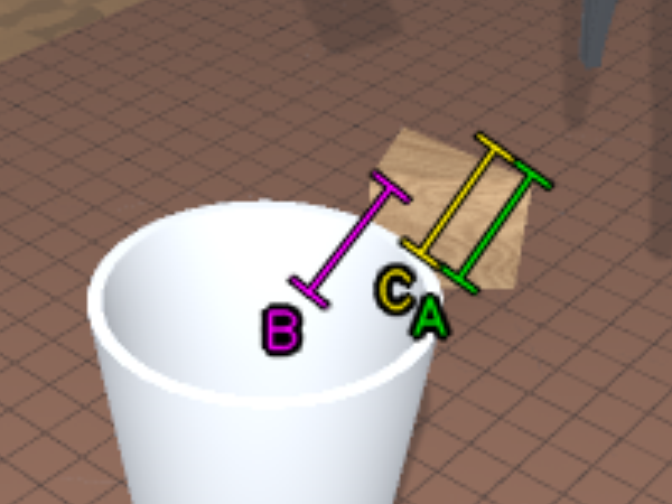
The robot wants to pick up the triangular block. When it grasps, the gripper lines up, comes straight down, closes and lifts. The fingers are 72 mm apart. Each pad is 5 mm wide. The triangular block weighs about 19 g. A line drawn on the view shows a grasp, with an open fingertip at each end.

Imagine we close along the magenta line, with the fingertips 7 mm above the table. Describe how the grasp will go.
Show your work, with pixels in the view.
Open fingertips: (308, 292) and (391, 187)
Way in: clear.
Between the pads: nothing. They close 6 mm to the side of it.
Answer: The fingers miss it, and close on air.
